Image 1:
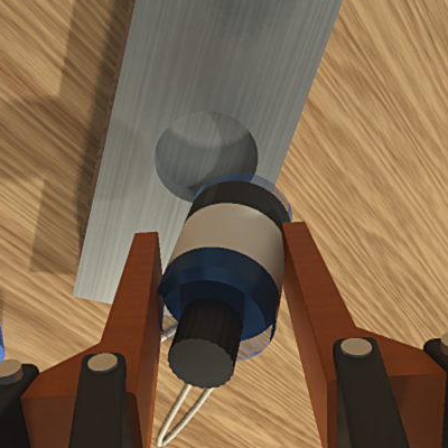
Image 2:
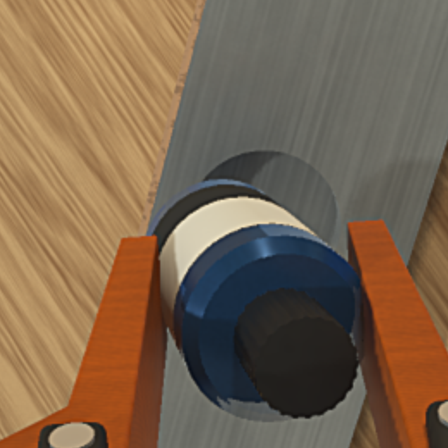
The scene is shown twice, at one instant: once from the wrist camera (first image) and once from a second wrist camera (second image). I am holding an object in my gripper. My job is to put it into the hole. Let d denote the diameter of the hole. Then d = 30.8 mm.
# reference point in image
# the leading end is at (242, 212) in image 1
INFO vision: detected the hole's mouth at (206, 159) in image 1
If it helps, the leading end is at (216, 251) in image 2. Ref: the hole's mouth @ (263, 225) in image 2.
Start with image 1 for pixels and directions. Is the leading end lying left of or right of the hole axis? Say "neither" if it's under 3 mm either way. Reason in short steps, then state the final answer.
Leading end at (242, 212), hole at (206, 159)
Gap along the axis ≈ 26.3 mm
Pushed straight in, it lands at (236, 166)
Its miss has a component of 29.8 px right
Scale that way ≈ 3.37 px/mm
Offset = 29.8 / 3.37 = 8.8 mm
So: Right

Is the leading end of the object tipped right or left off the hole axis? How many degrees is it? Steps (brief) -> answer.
Leading end at (242, 212)
50 mm back along its center line: (206, 343)
If it were straight, that would be at (260, 342)
The difference has a component of 53.9 px left
At about 5.01 px/mm, that's 53.9 / 5.01 = 10.8 mm
Its back end leans asin(10.8 / 50) = 12° that way, so its leading end points right
So: 12° right

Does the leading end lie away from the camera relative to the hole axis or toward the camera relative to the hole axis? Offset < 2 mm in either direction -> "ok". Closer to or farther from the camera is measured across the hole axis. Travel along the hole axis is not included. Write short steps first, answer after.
Image 1: leading end at (242, 212), hole at (206, 159)
Image 2: leading end at (216, 251), hole at (263, 225)
Let g be the gap along the axis, d the offset away from image 1's camera, and s the offset to the right in image 1
s ≈ 8.8 mm
In image 1 it looks 14.3 mm out along the axis: 0.45 g + 0.89 d - 0.04 s = 14.3
In image 2 it looks 3.5 mm out along the axis: 0.26 g - 0.96 d - 0.02 s = 3.5
Solving: g = 26.1 mm, d = 3.2 mm
So: Away
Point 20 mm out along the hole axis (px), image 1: (207, 192)
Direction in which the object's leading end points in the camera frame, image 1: [0.21, -0.51, 0.83]
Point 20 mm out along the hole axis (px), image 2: (267, 254)
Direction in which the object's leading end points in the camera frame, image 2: [-0.19, -0.19, 0.96]
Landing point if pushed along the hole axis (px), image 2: (218, 213)
